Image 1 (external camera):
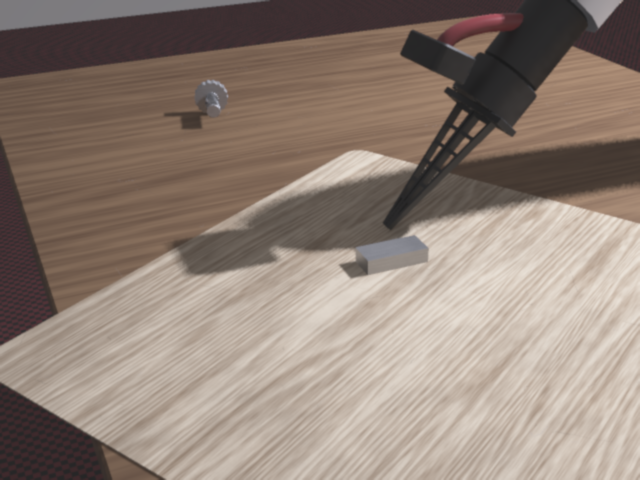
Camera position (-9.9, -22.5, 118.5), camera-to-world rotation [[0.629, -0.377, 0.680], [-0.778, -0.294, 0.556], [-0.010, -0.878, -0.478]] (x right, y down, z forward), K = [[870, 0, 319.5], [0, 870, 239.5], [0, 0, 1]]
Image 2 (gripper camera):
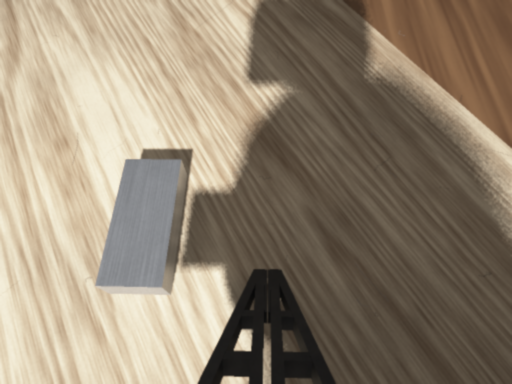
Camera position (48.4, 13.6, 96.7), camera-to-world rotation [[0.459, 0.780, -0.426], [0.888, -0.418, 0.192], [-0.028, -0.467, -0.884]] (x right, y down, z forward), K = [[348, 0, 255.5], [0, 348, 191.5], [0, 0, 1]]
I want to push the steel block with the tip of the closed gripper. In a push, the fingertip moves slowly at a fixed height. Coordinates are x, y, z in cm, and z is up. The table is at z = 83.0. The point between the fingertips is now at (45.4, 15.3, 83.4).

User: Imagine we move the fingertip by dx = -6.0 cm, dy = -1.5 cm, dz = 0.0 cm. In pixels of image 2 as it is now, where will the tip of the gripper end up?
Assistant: (173, 171)

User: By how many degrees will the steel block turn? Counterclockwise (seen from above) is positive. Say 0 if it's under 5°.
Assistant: 23

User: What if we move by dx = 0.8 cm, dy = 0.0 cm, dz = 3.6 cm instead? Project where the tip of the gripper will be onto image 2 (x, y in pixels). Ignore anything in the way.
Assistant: (281, 265)

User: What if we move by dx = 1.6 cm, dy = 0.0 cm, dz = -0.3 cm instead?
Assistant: (287, 313)
